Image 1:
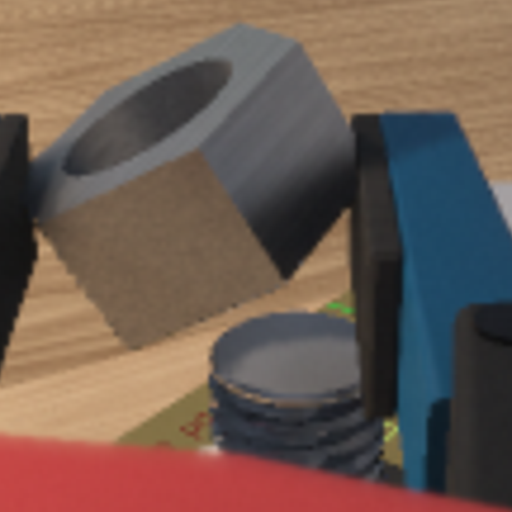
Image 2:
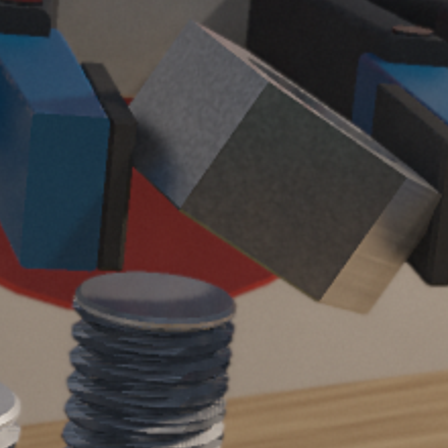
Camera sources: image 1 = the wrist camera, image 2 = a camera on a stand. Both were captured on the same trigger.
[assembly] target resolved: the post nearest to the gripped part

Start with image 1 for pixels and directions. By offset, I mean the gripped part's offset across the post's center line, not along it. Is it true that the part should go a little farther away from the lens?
No
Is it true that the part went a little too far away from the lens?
Yes
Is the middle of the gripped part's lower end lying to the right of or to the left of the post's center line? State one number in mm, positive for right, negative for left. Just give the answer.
-6.0
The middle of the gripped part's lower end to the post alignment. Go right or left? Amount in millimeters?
6.0 mm right
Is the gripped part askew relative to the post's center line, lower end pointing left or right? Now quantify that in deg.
30° right
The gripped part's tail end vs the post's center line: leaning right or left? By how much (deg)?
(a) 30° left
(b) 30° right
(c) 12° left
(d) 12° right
a
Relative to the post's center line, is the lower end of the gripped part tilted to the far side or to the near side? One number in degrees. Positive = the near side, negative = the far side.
-1
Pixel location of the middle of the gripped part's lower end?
(228, 241)
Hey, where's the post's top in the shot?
(298, 350)
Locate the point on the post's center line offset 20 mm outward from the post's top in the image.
(299, 135)
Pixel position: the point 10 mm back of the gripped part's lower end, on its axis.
(168, 149)
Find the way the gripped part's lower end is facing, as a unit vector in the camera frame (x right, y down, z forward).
[0.49, 0.80, 0.35]
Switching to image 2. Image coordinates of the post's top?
(156, 294)
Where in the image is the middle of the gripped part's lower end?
(237, 230)
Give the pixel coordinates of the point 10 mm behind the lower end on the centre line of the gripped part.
(299, 142)
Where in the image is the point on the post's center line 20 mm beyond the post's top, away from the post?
(177, 88)
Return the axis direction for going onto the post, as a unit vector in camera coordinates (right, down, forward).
[-0.12, 0.97, 0.22]
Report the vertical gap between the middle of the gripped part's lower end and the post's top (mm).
8.1
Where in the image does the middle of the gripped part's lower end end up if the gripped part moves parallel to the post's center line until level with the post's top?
(228, 313)
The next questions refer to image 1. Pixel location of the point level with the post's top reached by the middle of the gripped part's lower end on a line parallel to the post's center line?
(229, 322)
